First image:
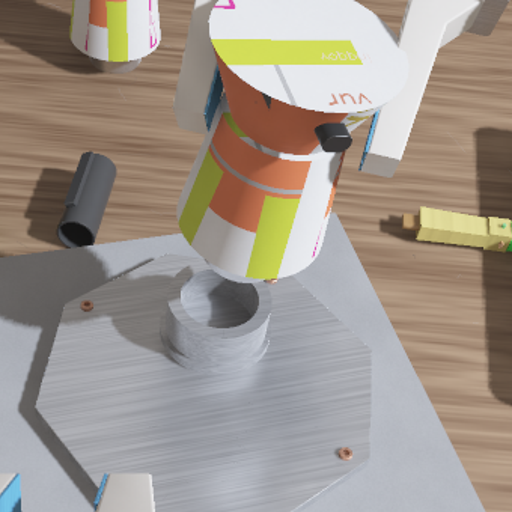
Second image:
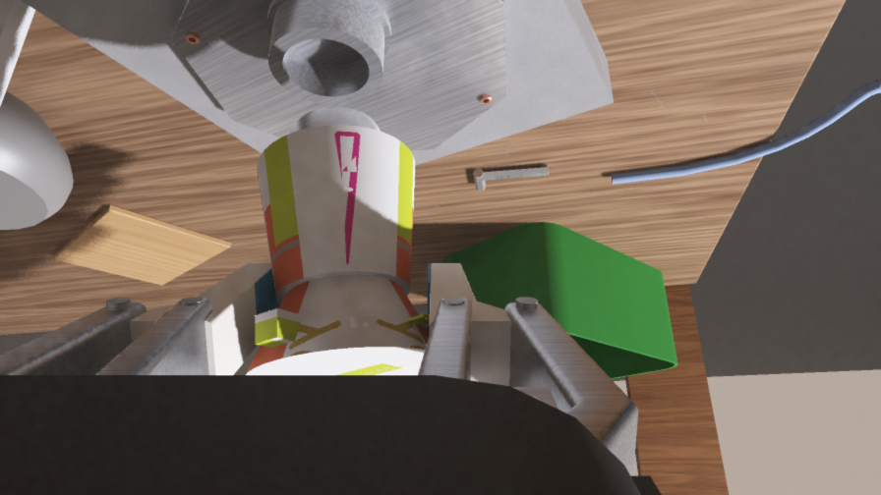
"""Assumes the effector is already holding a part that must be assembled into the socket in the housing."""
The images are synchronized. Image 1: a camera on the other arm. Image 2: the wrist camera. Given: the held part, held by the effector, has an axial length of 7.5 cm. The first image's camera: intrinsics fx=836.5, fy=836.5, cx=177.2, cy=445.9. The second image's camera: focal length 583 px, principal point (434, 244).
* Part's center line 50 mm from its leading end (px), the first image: (282, 125)
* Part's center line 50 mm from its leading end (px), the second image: (344, 283)
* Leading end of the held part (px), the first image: (240, 252)

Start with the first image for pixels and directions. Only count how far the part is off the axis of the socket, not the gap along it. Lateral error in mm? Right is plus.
4.4 mm

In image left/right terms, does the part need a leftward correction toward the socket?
Yes
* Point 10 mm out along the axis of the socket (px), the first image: (222, 277)
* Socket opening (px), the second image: (326, 69)
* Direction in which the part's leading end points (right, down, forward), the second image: [-0.11, -0.91, 0.40]
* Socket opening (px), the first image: (219, 297)

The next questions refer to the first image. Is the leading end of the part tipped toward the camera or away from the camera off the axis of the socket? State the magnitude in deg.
Away, 1°
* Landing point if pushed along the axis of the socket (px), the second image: (340, 71)

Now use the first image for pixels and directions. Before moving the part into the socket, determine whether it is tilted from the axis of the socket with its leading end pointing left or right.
Left
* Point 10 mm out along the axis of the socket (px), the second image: (324, 94)
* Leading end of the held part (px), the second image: (335, 133)
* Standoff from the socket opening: 24.2 mm
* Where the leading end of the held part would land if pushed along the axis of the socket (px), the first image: (231, 302)

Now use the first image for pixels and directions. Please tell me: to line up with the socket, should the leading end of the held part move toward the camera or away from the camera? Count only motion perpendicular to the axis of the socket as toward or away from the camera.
Away

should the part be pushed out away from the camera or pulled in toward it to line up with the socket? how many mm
pushed out away from the camera, 1.4 mm
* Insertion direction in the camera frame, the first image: [-0.06, 0.54, 0.84]
